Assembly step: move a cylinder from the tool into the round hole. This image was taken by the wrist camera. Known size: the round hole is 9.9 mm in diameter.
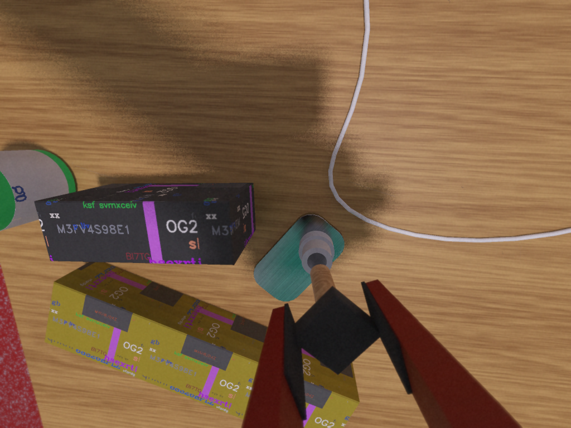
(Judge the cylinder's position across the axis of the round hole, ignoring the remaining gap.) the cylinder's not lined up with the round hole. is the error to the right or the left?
to the right
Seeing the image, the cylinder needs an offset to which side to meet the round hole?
The left
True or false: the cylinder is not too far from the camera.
False
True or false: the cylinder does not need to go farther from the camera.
True
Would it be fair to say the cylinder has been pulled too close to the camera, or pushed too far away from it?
pushed
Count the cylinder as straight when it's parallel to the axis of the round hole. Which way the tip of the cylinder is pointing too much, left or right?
It points too much to the left.
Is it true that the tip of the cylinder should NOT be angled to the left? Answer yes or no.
yes
